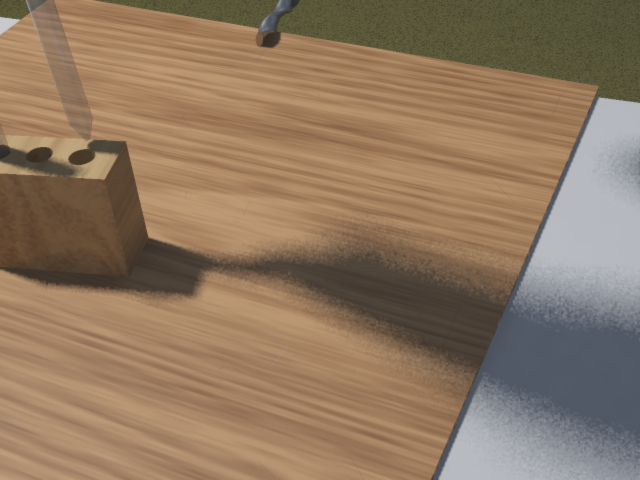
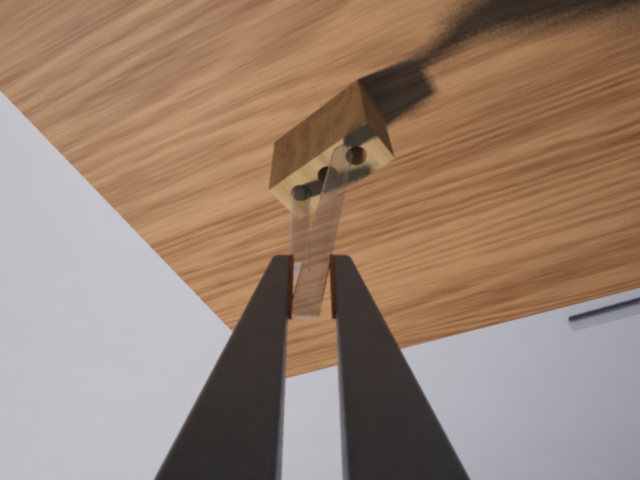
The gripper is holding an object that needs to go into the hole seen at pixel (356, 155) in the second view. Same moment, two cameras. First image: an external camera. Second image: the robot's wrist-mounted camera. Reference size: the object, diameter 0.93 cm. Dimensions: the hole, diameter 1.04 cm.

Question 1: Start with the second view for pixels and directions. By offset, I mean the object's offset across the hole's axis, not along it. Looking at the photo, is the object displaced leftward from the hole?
Yes
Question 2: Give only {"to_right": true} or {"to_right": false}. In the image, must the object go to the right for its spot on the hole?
{"to_right": true}
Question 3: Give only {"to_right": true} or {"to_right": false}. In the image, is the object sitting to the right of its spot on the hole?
{"to_right": false}
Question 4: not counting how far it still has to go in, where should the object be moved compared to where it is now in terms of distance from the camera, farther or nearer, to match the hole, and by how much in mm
farther, 7 mm
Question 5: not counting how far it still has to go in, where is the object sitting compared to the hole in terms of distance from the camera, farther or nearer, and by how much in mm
nearer, 7 mm
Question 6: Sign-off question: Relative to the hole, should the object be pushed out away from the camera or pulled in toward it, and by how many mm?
Out away from the camera, 7 mm
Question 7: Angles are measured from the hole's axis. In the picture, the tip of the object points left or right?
right
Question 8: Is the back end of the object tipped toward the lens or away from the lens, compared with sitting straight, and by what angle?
Toward the lens, 2°
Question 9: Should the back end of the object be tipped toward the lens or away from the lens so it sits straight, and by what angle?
Away from the lens, 2°
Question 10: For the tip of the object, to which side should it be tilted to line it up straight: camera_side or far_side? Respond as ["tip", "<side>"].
["tip", "camera_side"]
